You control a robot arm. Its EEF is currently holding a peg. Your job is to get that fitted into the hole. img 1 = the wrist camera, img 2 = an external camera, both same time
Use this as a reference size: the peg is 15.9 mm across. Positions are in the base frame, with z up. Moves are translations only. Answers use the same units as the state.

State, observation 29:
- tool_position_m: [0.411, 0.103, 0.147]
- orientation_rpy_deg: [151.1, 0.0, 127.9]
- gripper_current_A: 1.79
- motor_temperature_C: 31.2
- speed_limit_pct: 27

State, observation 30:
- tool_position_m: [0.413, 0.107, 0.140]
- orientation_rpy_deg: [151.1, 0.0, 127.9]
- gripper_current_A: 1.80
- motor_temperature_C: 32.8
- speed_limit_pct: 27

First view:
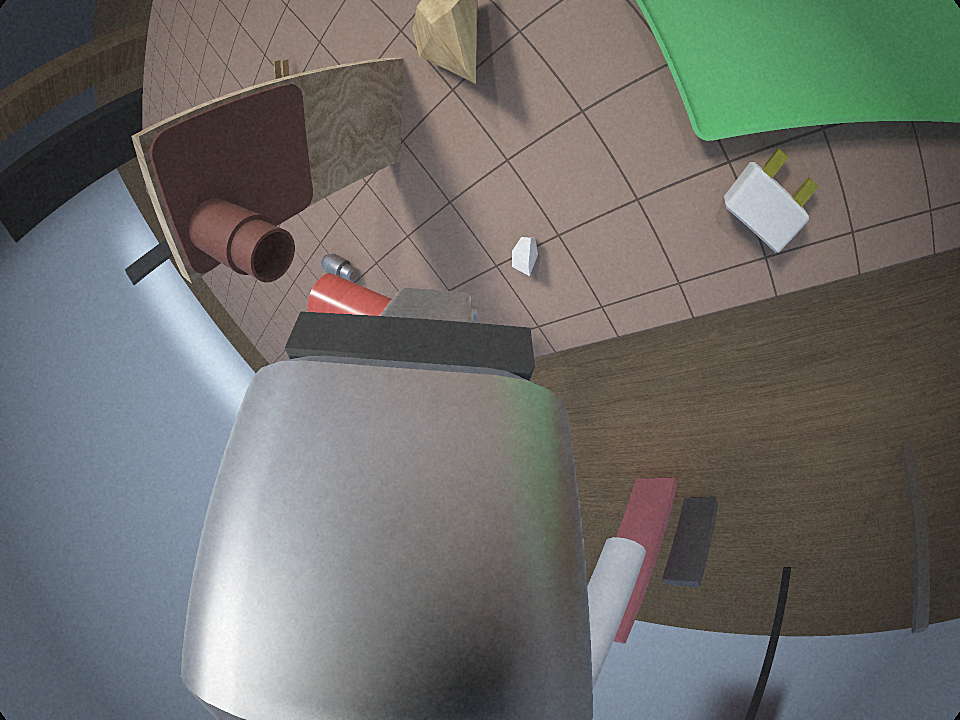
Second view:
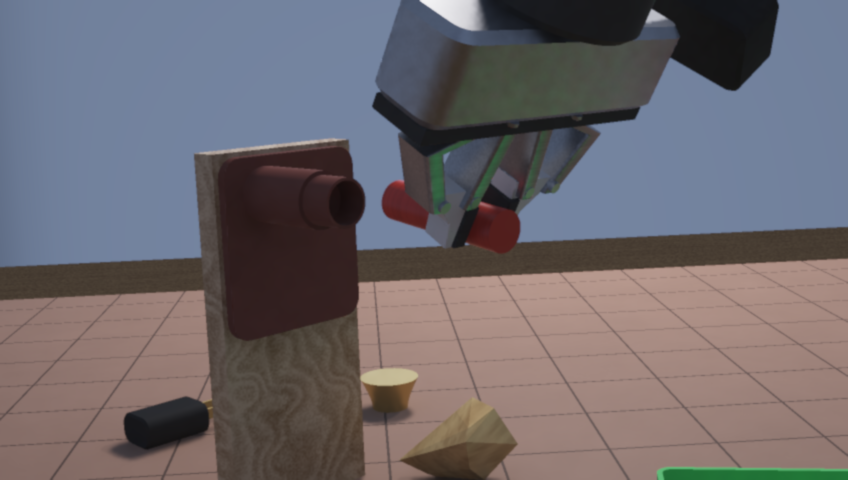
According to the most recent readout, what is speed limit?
27%
